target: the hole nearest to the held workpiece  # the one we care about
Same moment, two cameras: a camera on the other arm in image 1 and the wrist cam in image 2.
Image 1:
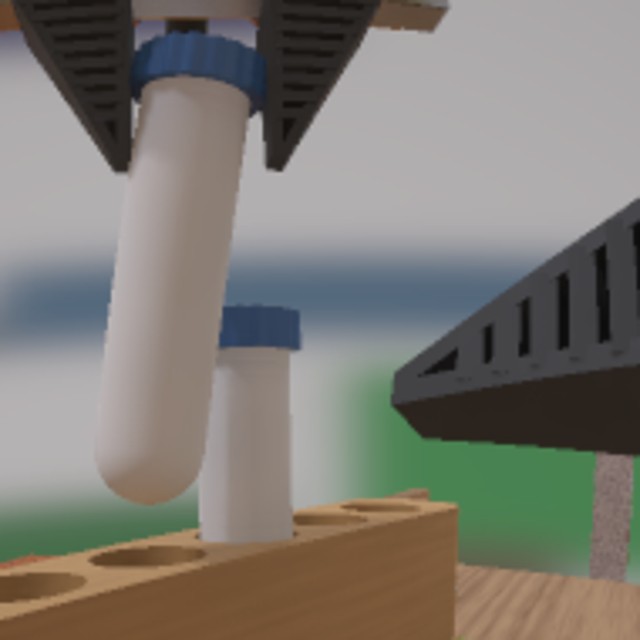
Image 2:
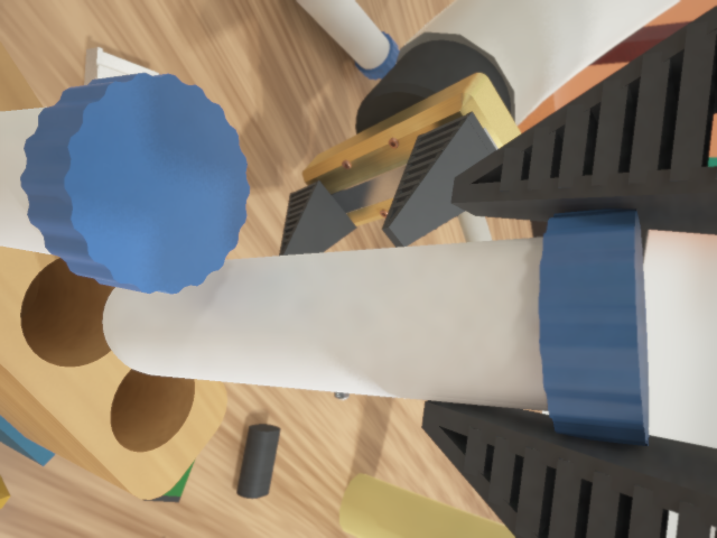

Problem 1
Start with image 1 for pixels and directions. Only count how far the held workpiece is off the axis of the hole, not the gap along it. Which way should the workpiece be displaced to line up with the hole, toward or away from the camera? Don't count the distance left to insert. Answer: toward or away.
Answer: away
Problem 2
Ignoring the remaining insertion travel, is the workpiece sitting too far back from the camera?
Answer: No.
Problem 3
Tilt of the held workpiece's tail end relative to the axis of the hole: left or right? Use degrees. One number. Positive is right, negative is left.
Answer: 9
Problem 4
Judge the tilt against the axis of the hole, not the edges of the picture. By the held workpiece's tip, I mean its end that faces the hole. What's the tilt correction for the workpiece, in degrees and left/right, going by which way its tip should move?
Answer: 9° right
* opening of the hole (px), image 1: (147, 556)
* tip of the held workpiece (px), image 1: (143, 503)
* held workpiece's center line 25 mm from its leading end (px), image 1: (155, 395)
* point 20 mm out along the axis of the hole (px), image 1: (143, 473)
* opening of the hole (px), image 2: (82, 309)
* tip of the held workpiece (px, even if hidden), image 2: (129, 318)
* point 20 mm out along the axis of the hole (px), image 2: (132, 322)
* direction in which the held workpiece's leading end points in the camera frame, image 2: [-0.86, 0.04, 0.51]
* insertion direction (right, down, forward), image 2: [-0.85, -0.11, 0.52]
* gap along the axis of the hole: 13 mm
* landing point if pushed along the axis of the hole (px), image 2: (97, 310)
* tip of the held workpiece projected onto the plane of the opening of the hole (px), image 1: (146, 559)
